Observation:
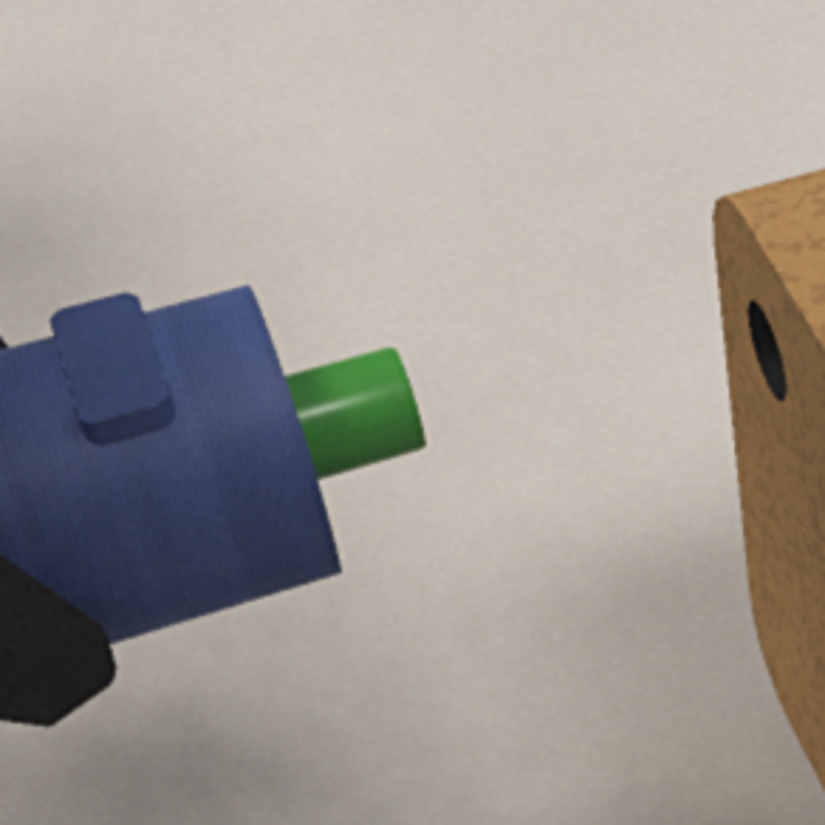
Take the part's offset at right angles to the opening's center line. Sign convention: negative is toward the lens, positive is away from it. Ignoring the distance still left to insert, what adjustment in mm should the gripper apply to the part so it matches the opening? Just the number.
2.2
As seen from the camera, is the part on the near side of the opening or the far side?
near
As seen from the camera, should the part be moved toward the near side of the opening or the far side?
far
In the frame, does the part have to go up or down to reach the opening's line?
It has to go down in the frame.
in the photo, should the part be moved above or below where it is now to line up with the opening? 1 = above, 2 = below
2
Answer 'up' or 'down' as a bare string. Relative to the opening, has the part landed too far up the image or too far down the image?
up
